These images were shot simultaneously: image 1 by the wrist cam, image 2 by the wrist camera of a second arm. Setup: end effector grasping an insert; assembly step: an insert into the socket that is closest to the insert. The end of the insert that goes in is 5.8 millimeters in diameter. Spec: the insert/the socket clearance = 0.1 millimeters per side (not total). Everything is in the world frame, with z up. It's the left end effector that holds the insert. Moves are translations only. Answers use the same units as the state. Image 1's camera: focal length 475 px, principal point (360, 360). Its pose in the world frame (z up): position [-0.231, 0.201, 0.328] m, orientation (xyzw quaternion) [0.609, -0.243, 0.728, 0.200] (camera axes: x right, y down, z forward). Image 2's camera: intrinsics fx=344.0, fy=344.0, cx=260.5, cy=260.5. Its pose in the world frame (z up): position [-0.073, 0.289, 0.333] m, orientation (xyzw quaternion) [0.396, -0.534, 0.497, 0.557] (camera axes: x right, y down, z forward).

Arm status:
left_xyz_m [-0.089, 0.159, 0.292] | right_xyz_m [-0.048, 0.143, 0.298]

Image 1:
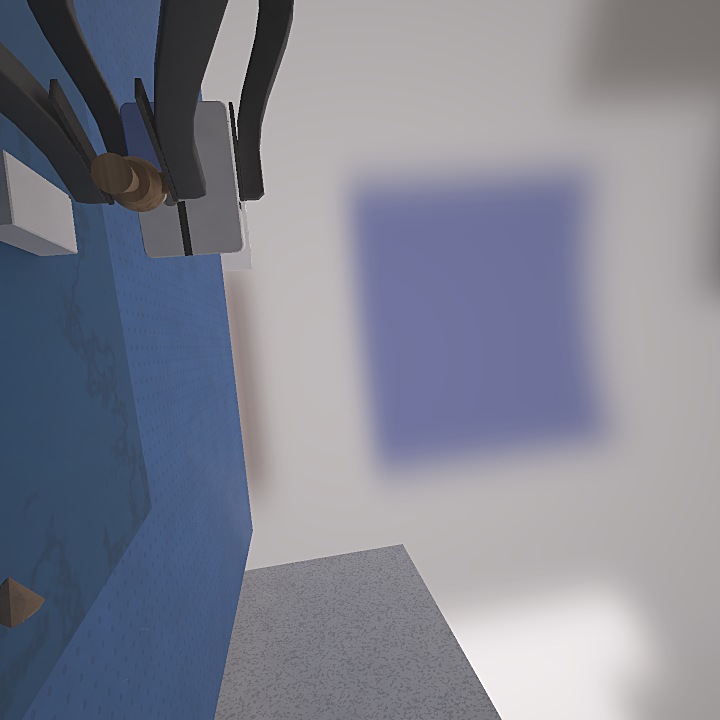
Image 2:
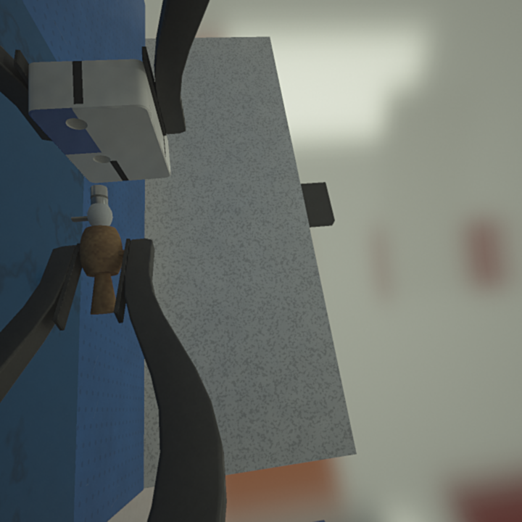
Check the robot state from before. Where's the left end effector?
[-0.089, 0.159, 0.292]
